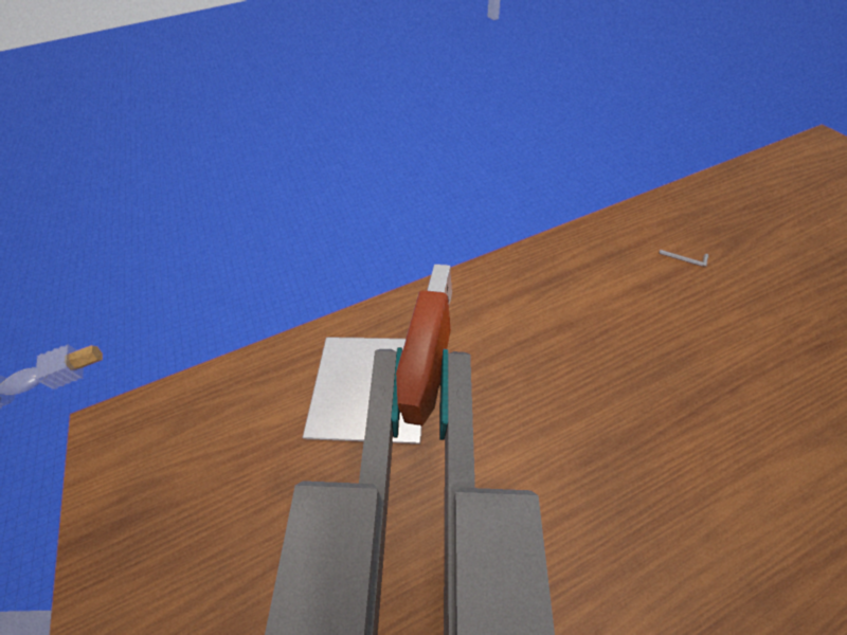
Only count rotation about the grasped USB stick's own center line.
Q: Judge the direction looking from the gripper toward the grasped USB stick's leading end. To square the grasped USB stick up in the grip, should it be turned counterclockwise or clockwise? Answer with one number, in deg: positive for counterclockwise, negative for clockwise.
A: -7

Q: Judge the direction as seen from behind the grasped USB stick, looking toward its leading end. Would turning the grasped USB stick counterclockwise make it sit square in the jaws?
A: no

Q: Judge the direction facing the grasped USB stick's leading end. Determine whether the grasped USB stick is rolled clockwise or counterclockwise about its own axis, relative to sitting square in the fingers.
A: clockwise
